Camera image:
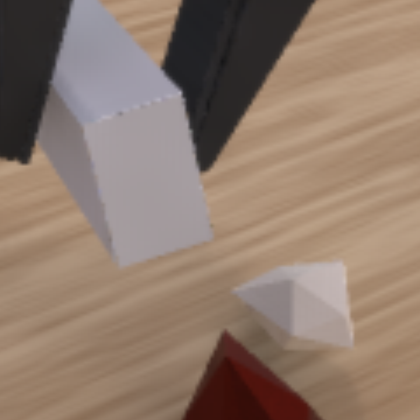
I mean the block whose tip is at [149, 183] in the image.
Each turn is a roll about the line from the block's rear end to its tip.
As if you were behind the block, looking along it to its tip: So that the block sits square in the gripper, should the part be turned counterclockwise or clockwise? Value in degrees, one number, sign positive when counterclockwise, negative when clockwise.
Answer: 26.3

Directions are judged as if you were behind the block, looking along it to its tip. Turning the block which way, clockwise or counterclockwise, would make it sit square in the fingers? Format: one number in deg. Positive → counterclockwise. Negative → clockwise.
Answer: 26.3

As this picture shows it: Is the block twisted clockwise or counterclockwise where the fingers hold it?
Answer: counterclockwise
